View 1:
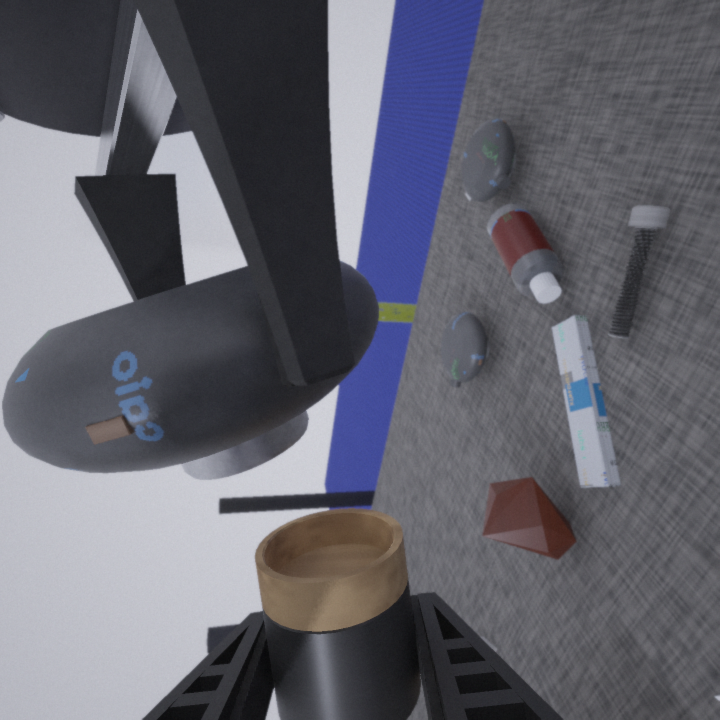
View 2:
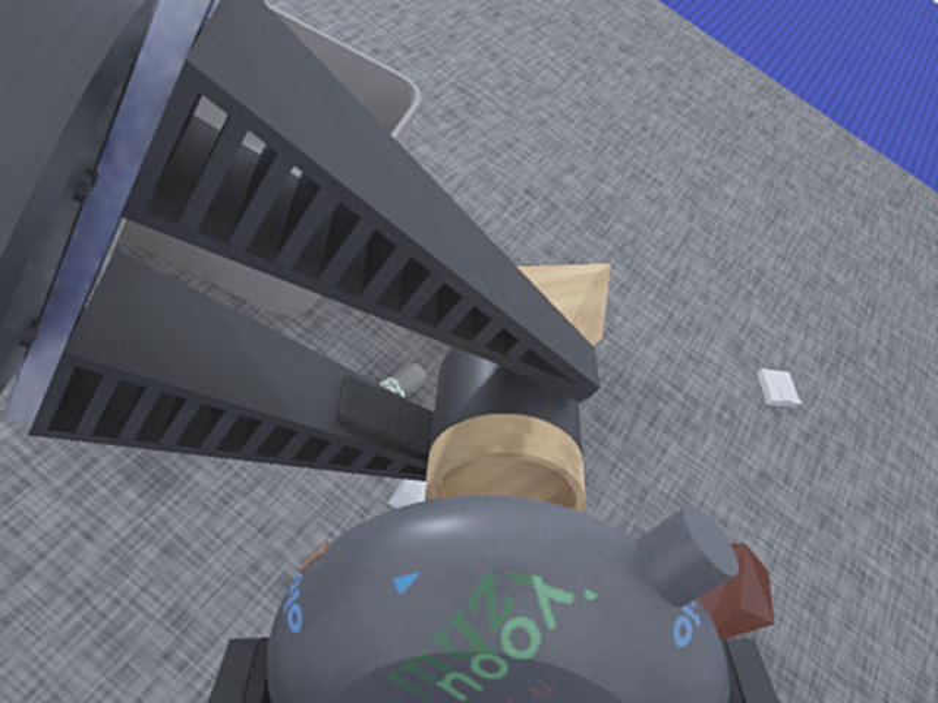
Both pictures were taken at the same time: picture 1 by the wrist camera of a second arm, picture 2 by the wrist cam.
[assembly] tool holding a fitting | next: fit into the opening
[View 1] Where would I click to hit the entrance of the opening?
(329, 539)
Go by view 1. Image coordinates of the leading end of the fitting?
(249, 444)
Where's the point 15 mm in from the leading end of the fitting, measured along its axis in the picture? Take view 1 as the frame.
(217, 366)
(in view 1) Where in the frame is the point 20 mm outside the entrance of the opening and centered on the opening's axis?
(315, 440)
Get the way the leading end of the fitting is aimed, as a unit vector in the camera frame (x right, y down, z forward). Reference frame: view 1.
[0.30, 0.92, 0.25]
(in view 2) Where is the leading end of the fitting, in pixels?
(500, 579)
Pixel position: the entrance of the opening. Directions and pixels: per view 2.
(504, 502)
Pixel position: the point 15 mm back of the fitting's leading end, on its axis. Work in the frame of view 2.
(494, 665)
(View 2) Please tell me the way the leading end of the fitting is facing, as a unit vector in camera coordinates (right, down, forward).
[0.09, -0.49, 0.86]
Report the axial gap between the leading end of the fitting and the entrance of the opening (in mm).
22.8 mm
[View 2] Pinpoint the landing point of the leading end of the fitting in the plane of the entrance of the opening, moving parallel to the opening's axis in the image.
(503, 457)
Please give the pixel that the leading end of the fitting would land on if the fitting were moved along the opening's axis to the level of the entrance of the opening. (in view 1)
(267, 567)
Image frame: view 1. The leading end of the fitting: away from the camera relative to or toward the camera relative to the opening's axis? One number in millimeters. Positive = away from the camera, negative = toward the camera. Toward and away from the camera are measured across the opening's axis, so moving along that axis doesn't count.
-5.5
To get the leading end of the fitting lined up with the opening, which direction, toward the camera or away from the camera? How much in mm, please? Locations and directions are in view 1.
away, 5.5 mm
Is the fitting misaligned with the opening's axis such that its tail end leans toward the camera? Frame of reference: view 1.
yes
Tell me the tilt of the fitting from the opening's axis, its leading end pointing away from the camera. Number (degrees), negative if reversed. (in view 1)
8
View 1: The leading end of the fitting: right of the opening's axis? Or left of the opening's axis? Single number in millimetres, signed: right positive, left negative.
-12.0
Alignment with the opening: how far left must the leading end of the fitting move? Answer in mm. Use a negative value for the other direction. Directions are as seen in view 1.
-12.0
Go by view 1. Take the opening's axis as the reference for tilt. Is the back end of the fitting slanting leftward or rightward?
It slants leftward.
